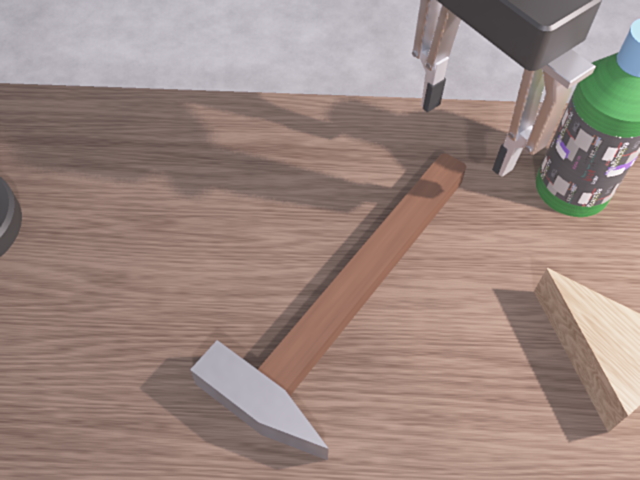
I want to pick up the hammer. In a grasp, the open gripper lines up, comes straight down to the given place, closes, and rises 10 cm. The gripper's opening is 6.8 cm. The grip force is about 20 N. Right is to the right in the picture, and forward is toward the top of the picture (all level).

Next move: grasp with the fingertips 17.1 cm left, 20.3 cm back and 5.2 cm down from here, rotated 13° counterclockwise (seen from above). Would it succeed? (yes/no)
no
